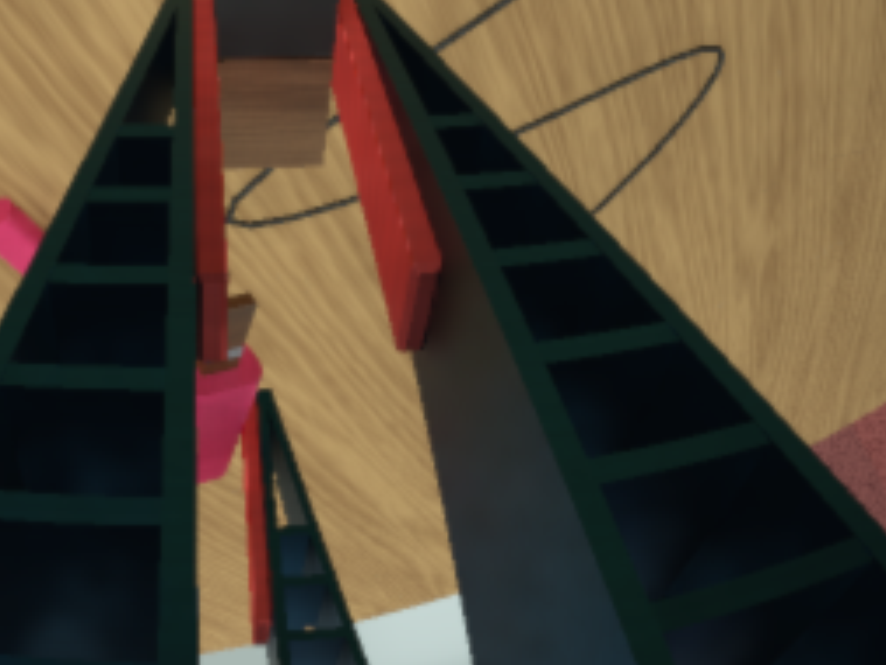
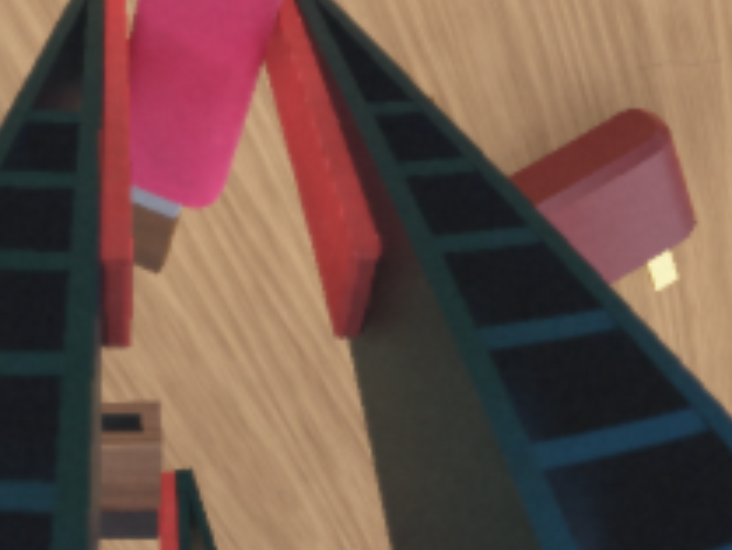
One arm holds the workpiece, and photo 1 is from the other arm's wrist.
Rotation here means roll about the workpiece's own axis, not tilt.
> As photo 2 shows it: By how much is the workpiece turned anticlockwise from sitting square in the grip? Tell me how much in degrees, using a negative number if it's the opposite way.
-24
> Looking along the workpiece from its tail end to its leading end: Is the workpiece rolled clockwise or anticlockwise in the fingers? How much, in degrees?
Clockwise, 24°
